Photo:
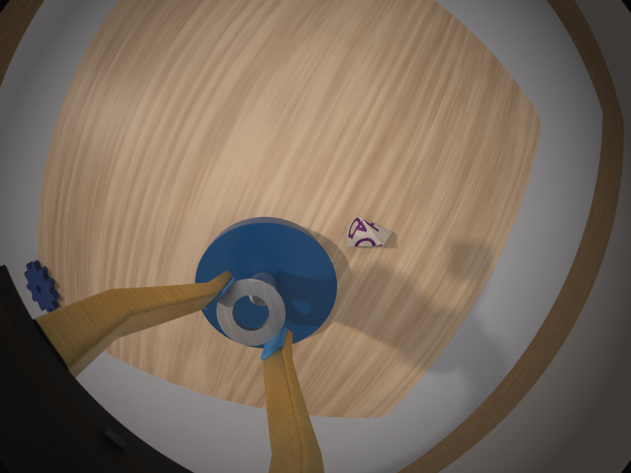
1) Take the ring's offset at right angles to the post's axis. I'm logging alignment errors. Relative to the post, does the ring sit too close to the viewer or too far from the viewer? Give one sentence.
It sits too far from the viewer.
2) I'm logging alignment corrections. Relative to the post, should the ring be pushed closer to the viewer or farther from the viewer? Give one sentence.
It should be pushed closer to the viewer.
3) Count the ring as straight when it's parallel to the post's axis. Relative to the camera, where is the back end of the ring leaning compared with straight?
Toward the camera
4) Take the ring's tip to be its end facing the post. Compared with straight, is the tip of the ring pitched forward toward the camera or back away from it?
The tip is pitched back away from the camera.
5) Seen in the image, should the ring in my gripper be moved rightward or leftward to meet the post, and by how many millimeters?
Rightward, 5 mm
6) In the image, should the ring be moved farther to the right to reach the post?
Yes
